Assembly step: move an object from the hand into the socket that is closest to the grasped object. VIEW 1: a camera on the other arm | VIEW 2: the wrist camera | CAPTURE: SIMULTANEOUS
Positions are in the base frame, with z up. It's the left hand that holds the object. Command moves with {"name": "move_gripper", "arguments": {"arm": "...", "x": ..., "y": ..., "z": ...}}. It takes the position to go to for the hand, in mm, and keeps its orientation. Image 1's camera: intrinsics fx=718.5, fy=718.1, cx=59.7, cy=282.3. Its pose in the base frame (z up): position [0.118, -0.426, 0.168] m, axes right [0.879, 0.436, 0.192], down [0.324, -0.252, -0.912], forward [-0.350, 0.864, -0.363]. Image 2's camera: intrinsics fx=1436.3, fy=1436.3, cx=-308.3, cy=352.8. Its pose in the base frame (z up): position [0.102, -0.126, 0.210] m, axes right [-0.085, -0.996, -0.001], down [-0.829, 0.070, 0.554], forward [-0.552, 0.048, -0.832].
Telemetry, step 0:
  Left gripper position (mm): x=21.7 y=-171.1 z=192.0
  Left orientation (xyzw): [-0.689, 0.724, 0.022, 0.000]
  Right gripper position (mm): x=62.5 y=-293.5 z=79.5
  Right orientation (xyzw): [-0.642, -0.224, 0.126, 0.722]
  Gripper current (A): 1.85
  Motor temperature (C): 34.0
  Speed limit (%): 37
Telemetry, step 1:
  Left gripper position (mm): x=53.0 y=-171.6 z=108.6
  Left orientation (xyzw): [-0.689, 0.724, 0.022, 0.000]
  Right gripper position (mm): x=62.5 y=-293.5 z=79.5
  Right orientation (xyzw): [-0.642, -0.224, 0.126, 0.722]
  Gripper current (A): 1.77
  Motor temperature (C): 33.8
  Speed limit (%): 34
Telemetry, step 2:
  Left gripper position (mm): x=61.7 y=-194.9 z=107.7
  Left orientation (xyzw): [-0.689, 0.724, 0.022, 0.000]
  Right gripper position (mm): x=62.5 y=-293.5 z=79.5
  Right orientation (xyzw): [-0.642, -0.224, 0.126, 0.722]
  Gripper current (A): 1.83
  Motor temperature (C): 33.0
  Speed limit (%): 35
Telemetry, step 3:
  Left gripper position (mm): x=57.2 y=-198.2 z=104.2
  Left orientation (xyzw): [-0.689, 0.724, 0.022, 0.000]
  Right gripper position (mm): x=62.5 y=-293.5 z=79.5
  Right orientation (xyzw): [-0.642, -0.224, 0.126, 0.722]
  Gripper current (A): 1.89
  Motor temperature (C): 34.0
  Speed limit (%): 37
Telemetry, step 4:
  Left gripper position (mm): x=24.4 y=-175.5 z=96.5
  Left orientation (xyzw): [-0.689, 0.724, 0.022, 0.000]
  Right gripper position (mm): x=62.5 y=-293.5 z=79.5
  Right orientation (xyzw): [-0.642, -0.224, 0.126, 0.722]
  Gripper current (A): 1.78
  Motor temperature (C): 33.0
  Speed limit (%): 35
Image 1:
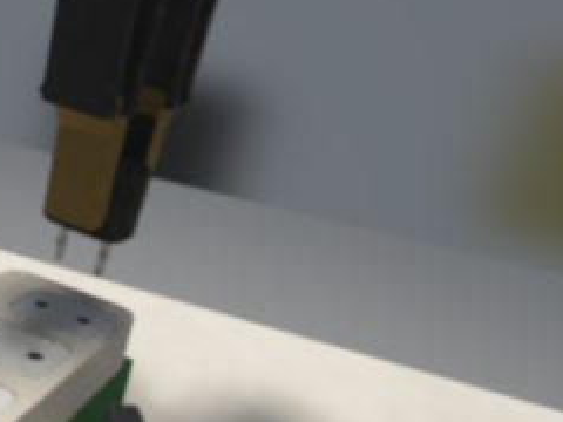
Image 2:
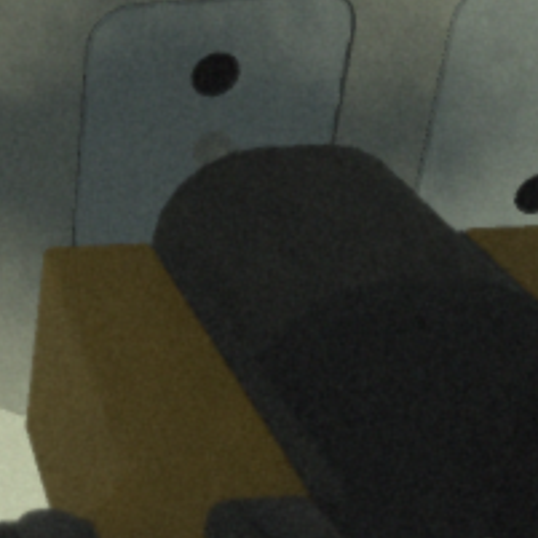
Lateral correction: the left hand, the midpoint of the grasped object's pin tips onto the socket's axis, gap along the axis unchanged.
{"name": "move_gripper", "arguments": {"arm": "left", "x": 24.5, "y": -181.8, "z": 96.5}}
